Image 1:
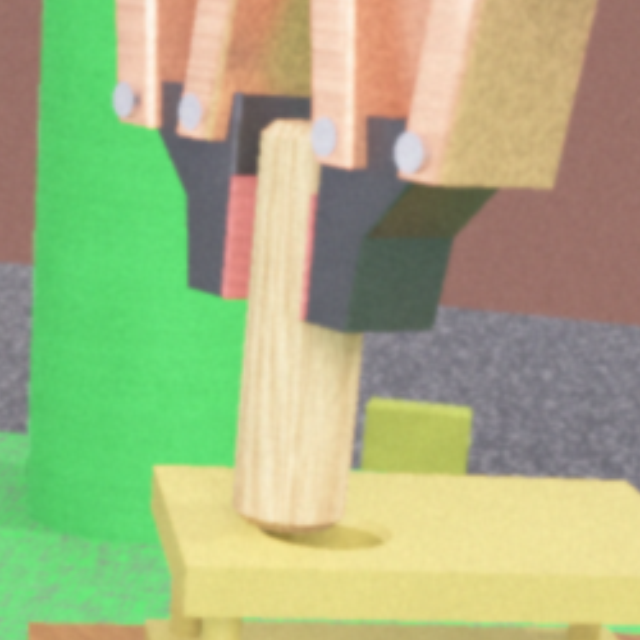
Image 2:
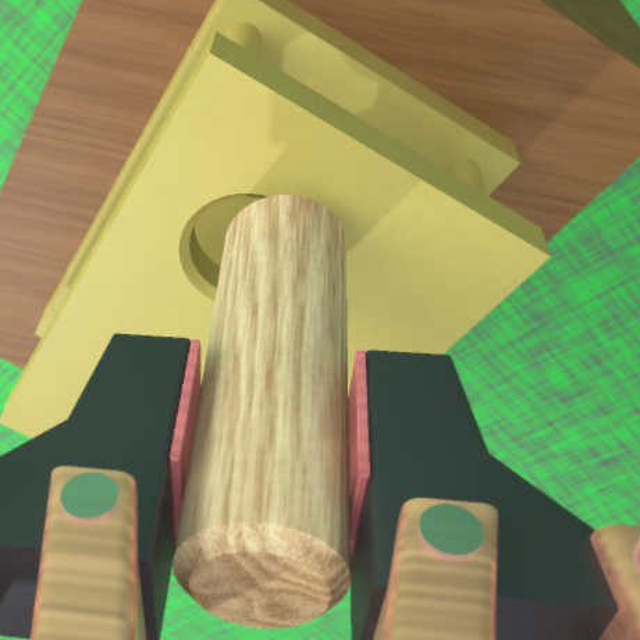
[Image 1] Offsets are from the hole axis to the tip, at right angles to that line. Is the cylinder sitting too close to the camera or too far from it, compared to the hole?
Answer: Too far
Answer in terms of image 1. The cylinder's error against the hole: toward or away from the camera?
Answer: Away
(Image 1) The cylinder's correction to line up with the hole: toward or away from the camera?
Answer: Toward
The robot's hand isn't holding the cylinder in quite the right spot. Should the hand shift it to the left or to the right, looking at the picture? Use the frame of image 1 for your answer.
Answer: It should shift it to the right.
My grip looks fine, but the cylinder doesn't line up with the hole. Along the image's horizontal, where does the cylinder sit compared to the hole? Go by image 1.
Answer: To the left of it.
